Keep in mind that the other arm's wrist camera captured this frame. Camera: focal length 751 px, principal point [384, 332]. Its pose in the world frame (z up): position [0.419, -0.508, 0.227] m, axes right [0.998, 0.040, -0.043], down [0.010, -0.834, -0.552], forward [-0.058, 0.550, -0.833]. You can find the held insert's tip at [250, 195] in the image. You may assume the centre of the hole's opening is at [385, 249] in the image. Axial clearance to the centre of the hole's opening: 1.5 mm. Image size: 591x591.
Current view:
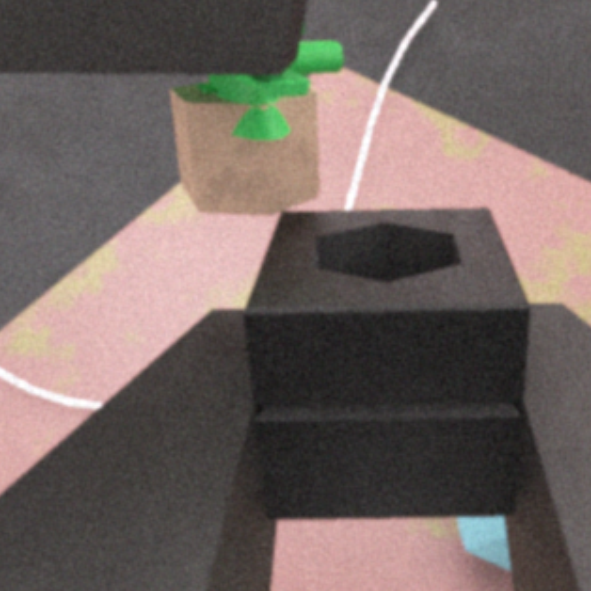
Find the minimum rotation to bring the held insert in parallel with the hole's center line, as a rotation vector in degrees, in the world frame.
[-1, -2, 1]
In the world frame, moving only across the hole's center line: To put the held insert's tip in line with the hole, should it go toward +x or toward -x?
+x
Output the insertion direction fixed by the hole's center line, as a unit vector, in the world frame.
[0.00, -0.49, -0.87]
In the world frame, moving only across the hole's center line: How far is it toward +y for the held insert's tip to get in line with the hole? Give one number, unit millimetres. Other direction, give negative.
-11.5
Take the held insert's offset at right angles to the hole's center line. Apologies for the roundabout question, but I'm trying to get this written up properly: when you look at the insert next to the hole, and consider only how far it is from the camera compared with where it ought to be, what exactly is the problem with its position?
It's too far from the camera
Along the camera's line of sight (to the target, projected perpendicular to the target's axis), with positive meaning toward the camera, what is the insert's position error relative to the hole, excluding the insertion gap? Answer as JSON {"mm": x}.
{"mm": -15.5}
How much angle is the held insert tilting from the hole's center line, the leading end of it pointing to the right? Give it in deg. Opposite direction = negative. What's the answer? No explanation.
-2
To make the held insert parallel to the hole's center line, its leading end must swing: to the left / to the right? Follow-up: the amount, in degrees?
Right, 2°
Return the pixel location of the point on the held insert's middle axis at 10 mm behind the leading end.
[244, 105]
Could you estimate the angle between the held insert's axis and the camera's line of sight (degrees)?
72°
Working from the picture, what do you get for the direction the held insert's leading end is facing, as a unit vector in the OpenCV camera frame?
[-0.01, 0.88, 0.47]
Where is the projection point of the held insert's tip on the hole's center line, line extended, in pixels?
[385, 235]
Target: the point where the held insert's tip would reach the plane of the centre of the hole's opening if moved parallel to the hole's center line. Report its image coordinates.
[252, 207]
